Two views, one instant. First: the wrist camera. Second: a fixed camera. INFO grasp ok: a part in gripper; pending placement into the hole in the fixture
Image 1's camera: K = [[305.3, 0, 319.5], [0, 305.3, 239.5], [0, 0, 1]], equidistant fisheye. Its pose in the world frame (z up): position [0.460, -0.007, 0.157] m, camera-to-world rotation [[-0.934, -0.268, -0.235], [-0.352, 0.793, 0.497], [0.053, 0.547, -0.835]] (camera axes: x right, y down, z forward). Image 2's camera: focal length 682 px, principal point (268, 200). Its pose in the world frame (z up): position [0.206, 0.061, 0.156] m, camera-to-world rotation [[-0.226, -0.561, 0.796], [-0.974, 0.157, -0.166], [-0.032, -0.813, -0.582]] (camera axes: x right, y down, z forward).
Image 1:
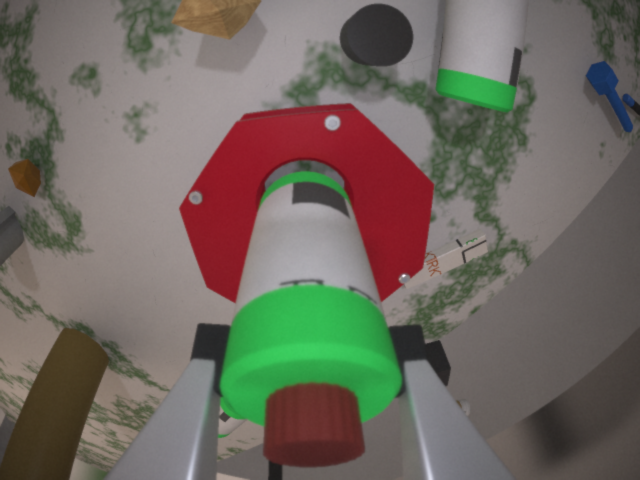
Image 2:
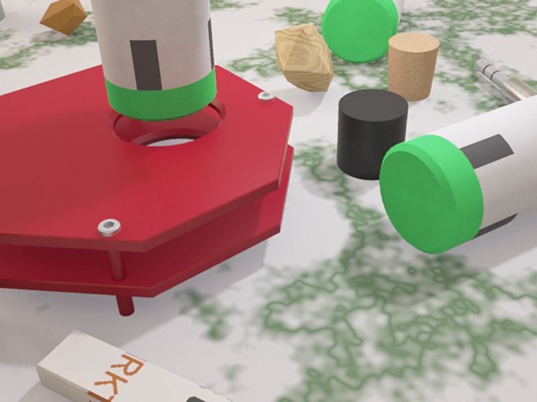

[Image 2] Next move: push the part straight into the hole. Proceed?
Yes. It's lined up and straight, so push it straight in.
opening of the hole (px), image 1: (304, 204)
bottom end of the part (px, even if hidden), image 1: (305, 213)
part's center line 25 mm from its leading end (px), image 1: (306, 245)
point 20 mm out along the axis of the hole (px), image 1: (305, 227)
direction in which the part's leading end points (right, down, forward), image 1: [-0.05, -0.54, 0.84]
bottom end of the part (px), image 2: (163, 98)
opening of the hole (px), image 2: (166, 115)
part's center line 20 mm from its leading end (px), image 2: (157, 47)
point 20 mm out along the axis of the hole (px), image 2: (160, 66)
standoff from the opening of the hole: 7.3 mm
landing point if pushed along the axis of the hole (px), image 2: (165, 115)
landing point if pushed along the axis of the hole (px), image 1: (304, 205)
